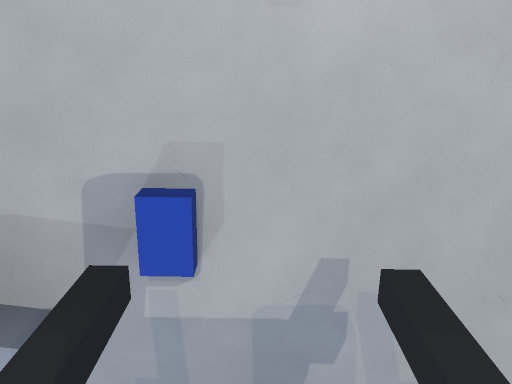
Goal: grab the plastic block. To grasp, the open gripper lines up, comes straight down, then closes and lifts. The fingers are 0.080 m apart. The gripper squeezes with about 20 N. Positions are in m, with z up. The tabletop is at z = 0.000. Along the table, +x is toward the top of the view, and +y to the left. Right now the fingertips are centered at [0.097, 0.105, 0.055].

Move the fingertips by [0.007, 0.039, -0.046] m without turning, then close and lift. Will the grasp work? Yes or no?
Yes
